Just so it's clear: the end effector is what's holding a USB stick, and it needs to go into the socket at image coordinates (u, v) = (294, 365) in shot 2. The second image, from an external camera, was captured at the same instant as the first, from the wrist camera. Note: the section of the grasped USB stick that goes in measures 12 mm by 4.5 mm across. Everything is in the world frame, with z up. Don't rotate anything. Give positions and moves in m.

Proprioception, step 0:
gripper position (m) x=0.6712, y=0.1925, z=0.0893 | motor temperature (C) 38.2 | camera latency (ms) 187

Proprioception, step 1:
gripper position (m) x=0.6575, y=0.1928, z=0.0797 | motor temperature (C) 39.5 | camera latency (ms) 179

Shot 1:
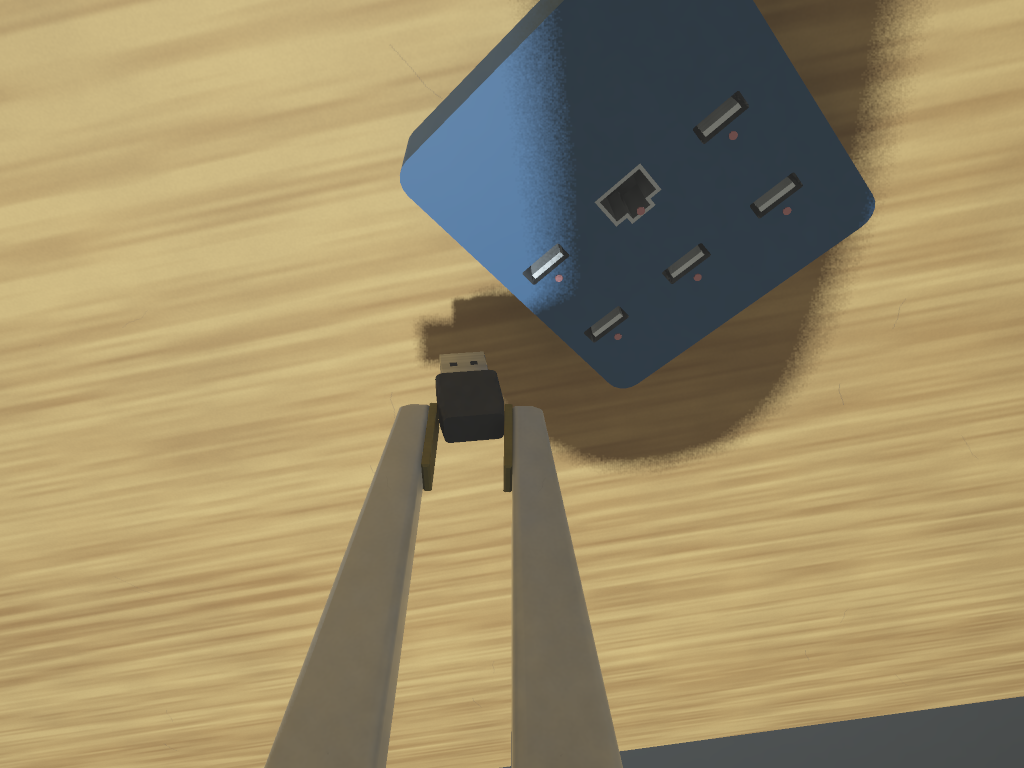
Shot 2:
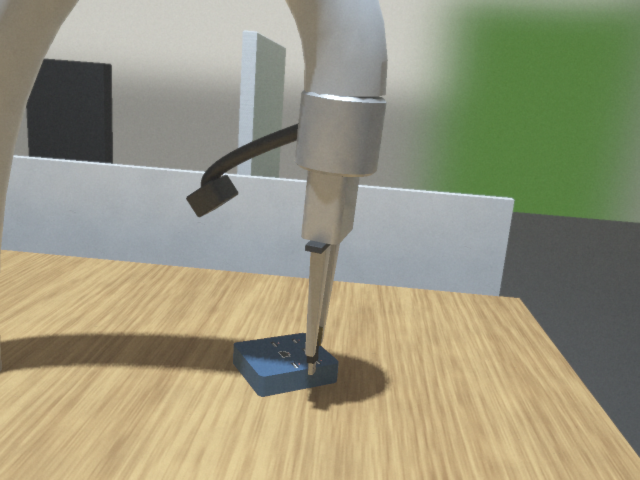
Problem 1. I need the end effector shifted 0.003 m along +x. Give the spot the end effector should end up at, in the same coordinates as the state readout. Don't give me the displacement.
x=0.6605, y=0.1928, z=0.0797
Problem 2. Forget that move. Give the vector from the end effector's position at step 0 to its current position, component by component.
x=-0.0137, y=0.0003, z=-0.0096
